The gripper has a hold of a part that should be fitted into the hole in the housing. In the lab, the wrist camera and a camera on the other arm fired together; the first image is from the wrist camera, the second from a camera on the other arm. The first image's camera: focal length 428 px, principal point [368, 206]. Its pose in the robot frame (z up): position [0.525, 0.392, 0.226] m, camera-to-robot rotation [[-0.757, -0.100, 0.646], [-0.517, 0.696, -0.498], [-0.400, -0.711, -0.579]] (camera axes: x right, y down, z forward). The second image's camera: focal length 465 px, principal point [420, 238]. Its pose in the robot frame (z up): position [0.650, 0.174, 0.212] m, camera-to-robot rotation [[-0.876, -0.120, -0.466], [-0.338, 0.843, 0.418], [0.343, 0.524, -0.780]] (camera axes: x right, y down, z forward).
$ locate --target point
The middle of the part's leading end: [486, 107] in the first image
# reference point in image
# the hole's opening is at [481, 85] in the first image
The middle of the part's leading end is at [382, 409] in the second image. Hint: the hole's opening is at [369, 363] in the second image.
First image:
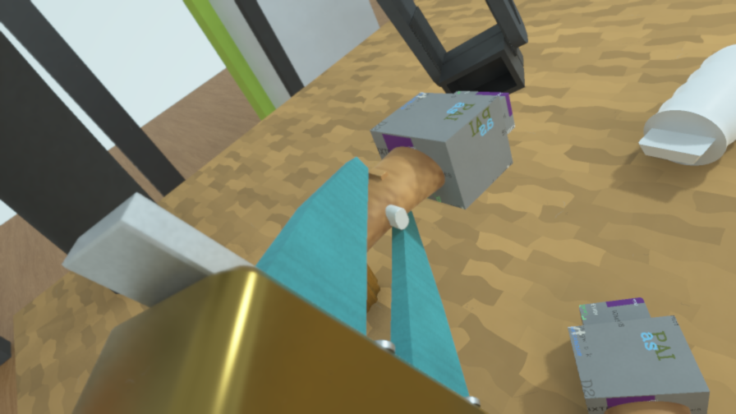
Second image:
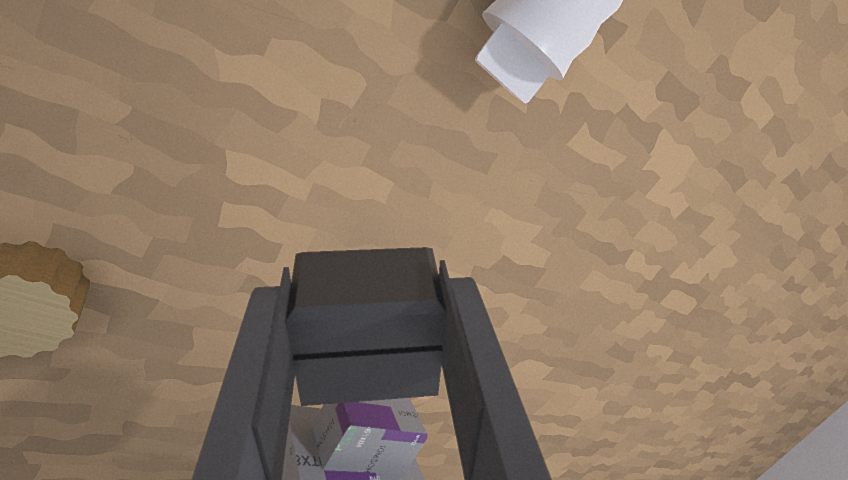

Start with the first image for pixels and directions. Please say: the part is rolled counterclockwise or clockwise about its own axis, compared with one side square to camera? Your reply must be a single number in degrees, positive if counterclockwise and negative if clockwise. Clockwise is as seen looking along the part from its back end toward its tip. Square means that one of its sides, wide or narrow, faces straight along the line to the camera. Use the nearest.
-36
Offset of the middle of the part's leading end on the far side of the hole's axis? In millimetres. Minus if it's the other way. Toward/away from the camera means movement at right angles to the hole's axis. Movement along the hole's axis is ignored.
-1.5
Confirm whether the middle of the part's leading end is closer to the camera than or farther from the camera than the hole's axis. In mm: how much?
Closer, 1.5 mm
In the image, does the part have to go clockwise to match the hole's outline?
No.
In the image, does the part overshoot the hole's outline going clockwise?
Yes.
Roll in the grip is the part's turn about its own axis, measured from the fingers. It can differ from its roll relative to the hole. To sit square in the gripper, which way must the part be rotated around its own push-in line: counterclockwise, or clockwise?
It must be rotated counterclockwise, by 6 degrees.
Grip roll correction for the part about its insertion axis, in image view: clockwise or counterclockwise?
counterclockwise
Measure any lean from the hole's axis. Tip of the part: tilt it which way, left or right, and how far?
33° to the left
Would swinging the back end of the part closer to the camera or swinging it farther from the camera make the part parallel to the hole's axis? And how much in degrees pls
Closer, 1 degree
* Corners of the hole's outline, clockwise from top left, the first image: [446, 85], [501, 56], [517, 85], [463, 110]
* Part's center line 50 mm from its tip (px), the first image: [398, 183]
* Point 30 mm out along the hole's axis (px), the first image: [478, 130]
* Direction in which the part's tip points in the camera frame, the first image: [0.70, -0.60, 0.40]
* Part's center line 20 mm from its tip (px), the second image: [347, 467]
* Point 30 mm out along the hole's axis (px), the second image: [372, 436]
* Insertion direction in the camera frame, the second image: [0.04, -0.80, -0.60]
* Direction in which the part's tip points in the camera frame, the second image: [0.48, -0.84, -0.24]
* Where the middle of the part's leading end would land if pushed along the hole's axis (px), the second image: [382, 363]
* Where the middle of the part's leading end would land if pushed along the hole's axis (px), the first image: [487, 81]
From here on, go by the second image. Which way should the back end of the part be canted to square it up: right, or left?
It should be canted right.
